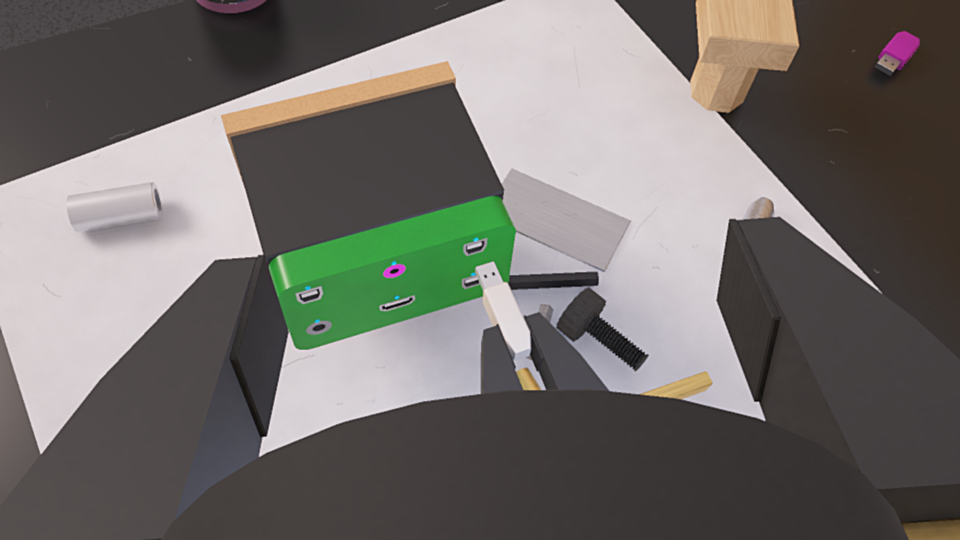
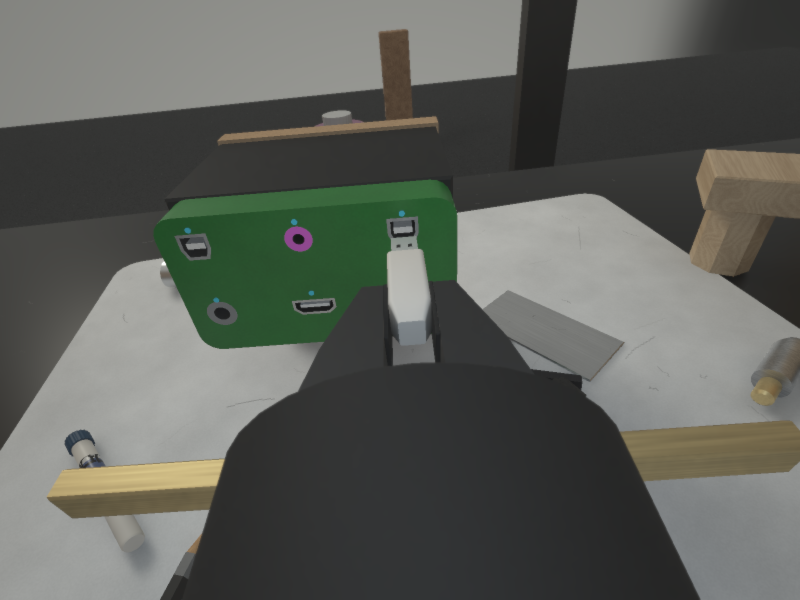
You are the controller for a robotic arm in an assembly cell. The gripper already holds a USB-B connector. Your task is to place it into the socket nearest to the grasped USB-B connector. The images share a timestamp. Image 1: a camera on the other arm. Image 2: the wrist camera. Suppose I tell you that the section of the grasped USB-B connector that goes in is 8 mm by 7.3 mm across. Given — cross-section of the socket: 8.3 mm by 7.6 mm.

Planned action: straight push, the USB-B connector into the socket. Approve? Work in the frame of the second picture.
Yes. It's lined up and straight, so slide it straight in.
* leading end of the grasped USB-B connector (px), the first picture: (484,268)
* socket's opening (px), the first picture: (475,247)
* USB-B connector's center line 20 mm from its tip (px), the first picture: (501,308)
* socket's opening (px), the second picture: (403,230)
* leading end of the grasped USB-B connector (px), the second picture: (404,246)
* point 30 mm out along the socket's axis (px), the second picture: (406,280)
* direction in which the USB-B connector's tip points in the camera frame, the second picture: [-0.04, -0.59, 0.80]
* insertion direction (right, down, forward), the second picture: [-0.03, -0.59, 0.80]
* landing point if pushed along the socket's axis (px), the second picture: (403,230)
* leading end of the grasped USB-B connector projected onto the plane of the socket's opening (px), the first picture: (475,247)
